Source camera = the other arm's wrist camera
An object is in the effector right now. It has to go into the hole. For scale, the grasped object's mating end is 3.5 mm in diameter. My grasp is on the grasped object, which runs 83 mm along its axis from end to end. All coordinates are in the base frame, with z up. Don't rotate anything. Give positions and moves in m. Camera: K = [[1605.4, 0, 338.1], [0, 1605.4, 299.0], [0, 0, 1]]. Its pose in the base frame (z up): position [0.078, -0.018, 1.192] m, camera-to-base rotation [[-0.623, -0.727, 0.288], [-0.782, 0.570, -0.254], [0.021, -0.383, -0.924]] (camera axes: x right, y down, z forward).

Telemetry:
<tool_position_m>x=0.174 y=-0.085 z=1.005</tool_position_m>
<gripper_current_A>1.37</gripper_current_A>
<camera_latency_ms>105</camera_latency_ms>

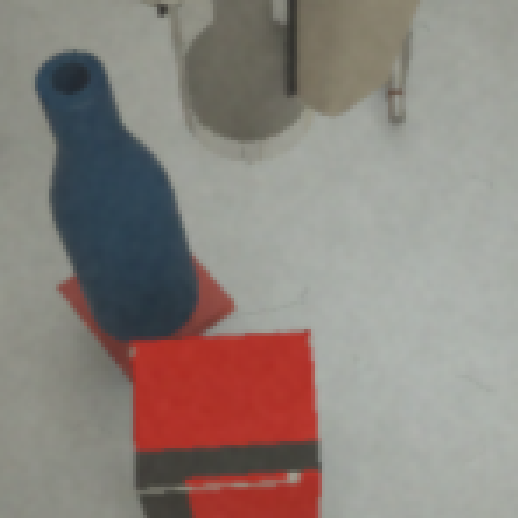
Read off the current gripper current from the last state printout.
1.37 A
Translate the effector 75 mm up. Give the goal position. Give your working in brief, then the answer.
Now at x=0.174 y=-0.085 z=1.005
Move by x=0.000 y=0.000 z=0.075
x: 0.174 + 0.000 = 0.174
y: -0.085 + 0.000 = -0.085
z: 1.005 + 0.075 = 1.080
=> x=0.174 y=-0.085 z=1.080
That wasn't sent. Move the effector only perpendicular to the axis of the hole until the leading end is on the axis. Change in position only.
x=0.031 y=0.013 z=-0.004
